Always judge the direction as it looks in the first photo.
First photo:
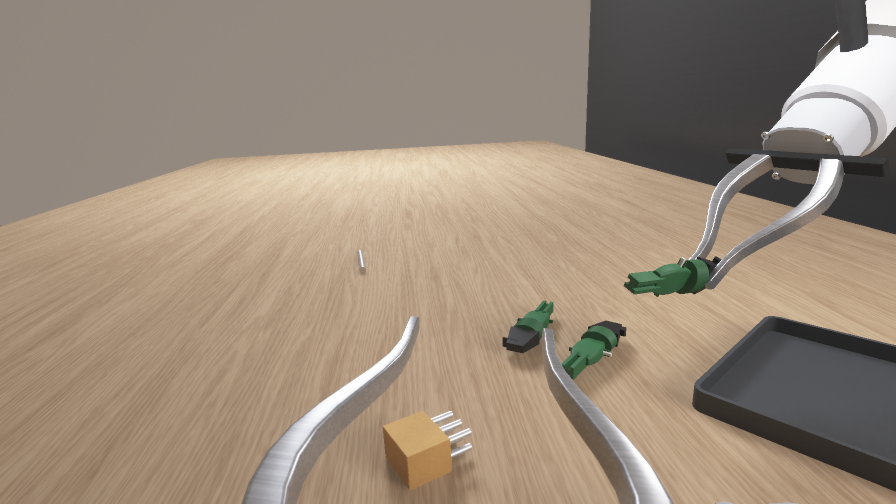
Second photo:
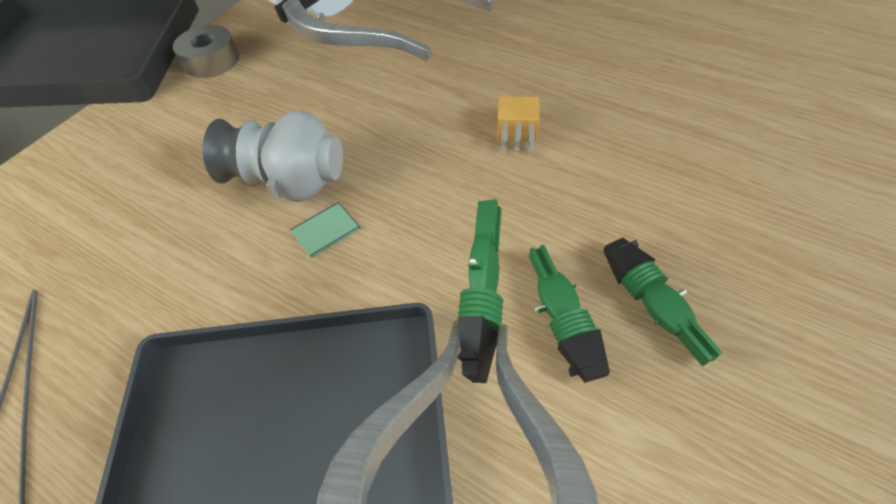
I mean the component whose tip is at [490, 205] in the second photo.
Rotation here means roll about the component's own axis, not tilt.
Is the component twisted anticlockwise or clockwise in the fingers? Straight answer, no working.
Clockwise

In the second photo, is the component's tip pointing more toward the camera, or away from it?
Away
